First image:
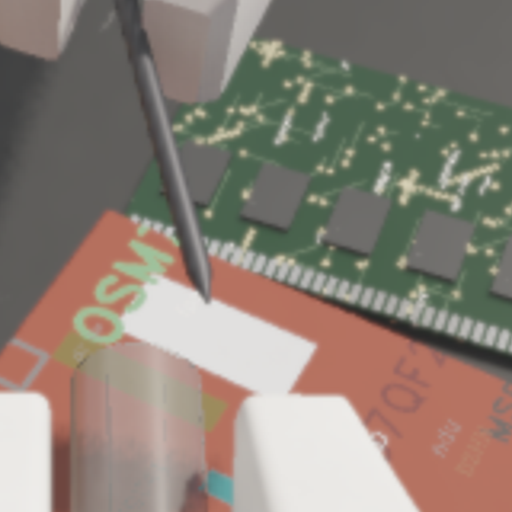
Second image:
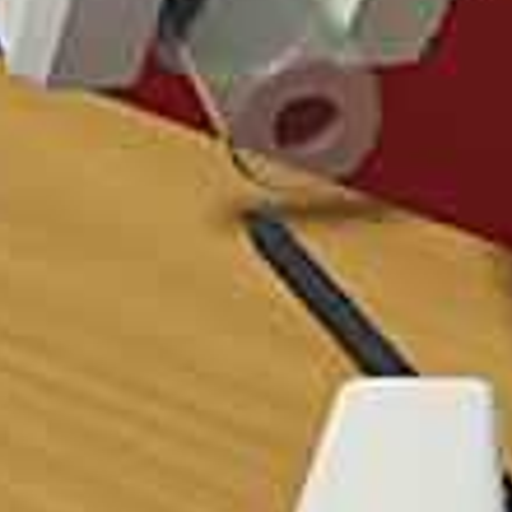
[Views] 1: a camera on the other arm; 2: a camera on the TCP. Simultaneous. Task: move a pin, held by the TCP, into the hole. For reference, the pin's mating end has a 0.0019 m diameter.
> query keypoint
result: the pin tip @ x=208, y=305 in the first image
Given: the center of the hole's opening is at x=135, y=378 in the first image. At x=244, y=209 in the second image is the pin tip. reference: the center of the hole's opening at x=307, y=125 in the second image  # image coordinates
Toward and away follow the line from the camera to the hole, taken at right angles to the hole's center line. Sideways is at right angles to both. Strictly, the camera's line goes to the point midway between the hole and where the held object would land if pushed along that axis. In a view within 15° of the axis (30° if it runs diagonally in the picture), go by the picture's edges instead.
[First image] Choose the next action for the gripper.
Tilt the pin's rear end 9° to the right and 3° away from the viewer, pivoting on its leading end. Move the pin 5.1 mm to the left and 0.8 mm toward the viewer. Then slide it straight in.
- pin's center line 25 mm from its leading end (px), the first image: x=137, y=45
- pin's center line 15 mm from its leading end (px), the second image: x=384, y=367
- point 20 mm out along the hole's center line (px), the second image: x=429, y=346
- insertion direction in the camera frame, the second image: [-0.30, -0.43, 0.85]
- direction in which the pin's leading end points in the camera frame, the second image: [-0.46, -0.38, 0.80]
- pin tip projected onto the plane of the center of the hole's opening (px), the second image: x=211, y=141
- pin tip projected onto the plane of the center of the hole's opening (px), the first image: x=213, y=383
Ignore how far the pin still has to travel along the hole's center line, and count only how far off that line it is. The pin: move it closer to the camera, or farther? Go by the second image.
Farther
